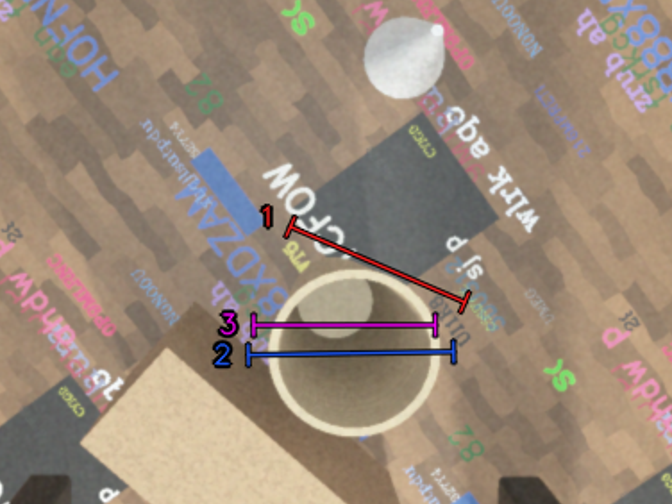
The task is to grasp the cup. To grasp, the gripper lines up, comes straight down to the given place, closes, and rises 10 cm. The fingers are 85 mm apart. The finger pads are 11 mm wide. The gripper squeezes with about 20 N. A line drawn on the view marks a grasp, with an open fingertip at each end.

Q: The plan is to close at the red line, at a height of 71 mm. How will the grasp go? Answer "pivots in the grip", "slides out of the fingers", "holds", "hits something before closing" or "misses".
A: slides out of the fingers
